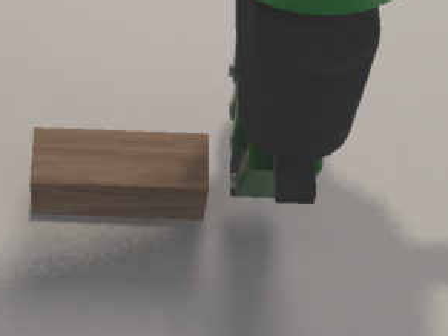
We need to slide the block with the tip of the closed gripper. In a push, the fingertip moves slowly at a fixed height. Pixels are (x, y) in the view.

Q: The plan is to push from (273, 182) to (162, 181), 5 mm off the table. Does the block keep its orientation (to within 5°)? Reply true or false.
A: true
